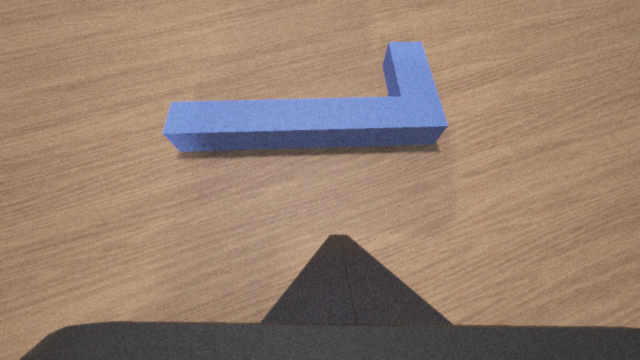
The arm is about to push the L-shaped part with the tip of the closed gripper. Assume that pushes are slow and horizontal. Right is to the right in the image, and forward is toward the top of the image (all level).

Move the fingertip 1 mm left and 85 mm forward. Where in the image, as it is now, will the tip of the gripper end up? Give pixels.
[333, 108]

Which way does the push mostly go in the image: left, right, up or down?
up

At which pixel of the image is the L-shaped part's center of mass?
[332, 112]

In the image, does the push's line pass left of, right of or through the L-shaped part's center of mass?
Through it

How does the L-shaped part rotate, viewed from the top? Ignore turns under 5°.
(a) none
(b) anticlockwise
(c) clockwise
a
